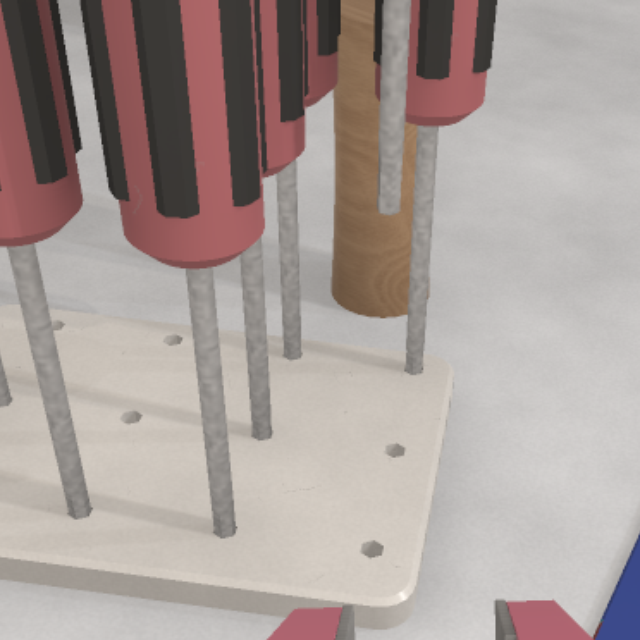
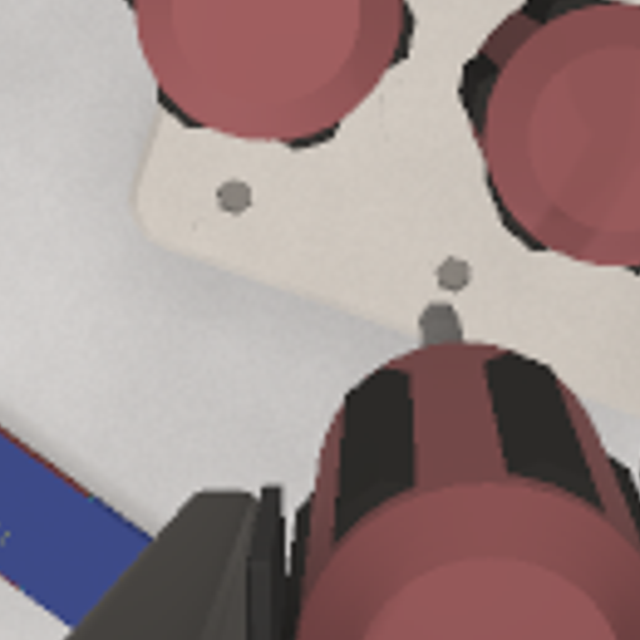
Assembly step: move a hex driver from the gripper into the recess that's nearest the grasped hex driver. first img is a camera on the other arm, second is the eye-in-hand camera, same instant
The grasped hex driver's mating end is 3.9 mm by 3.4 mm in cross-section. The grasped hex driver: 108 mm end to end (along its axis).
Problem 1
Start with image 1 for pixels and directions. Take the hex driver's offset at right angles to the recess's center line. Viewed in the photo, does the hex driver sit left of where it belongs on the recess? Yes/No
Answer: Yes
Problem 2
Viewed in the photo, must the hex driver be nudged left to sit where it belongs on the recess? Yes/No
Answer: No
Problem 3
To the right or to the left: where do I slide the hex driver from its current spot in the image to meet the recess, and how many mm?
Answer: To the right, 3 mm
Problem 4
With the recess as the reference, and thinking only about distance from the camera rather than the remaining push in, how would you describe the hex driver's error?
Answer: Closer to the camera than the target
